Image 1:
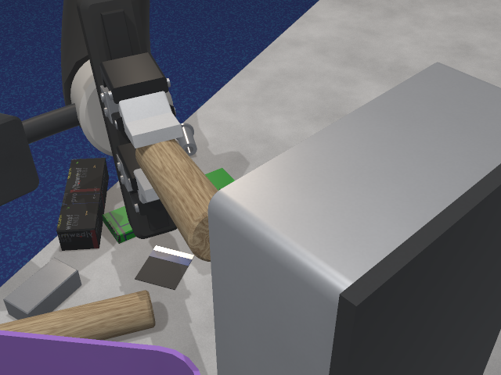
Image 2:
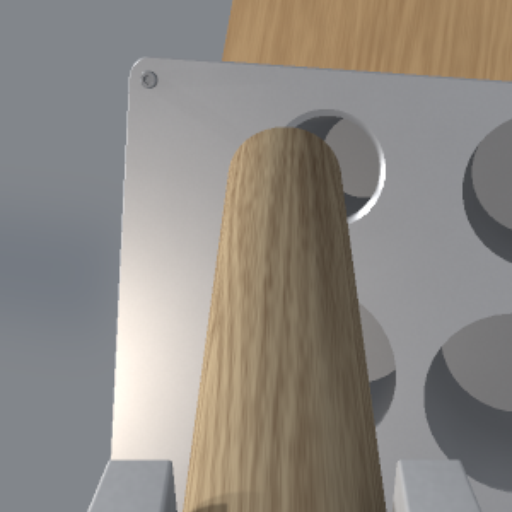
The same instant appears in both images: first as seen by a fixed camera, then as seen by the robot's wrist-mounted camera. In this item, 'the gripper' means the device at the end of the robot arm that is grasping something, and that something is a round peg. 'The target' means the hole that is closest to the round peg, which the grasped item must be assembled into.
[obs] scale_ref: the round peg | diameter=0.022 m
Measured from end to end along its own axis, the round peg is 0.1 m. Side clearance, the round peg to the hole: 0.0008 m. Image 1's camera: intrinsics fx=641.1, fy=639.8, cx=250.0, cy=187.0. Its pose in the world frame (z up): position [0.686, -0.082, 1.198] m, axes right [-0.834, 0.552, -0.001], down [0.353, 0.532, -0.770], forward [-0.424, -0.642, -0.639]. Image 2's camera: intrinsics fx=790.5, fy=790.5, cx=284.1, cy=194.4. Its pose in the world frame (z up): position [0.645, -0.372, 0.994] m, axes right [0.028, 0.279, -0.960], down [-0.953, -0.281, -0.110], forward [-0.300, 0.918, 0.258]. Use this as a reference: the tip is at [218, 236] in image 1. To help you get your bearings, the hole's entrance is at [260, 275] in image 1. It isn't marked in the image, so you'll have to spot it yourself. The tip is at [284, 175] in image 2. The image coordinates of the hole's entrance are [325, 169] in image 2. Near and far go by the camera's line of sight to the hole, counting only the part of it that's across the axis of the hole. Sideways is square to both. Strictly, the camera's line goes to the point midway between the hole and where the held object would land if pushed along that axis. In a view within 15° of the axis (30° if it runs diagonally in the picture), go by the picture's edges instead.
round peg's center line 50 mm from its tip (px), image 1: [182, 187]
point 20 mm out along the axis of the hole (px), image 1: [222, 245]
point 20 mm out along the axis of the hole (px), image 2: [303, 177]
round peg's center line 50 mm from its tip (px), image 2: [284, 340]
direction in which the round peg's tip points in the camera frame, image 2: [0.00, -0.49, 0.87]
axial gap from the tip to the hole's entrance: 22.0 mm
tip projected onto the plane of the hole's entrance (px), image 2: [311, 166]
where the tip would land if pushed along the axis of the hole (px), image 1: [260, 268]

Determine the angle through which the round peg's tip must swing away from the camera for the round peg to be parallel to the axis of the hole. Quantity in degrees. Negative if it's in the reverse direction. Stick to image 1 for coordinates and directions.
26

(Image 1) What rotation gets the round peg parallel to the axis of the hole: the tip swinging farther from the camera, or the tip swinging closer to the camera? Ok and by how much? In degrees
farther, 26°

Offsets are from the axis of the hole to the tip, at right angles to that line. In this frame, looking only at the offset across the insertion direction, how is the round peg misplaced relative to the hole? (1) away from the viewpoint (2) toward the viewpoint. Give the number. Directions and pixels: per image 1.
2

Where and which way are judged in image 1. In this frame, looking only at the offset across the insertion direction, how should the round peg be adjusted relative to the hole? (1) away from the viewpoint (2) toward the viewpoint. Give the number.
1

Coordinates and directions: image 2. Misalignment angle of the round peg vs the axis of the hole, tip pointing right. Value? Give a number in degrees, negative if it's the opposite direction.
-14

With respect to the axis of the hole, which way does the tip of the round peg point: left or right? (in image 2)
left

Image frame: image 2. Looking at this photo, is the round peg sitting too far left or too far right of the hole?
It's sitting too far left.

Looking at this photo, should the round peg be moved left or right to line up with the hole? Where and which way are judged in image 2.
It should be moved right.
